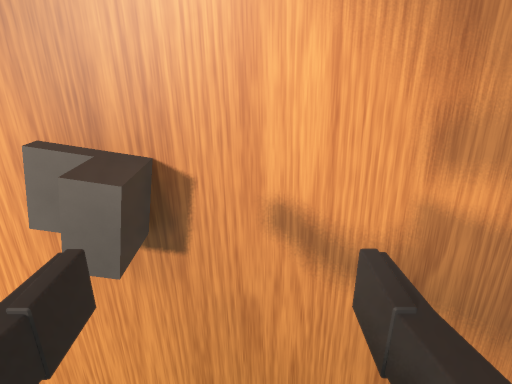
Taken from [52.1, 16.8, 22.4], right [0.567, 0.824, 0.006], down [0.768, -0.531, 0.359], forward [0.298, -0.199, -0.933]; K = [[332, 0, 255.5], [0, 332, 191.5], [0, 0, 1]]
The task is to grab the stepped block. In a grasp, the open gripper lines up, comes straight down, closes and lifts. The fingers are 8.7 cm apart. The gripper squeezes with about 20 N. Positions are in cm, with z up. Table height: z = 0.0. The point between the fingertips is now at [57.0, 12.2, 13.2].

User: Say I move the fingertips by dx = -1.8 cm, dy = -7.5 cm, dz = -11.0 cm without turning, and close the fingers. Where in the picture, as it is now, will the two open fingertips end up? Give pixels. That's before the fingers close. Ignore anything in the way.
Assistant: [65, 214] and [195, 214]

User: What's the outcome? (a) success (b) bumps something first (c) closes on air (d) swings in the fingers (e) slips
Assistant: a
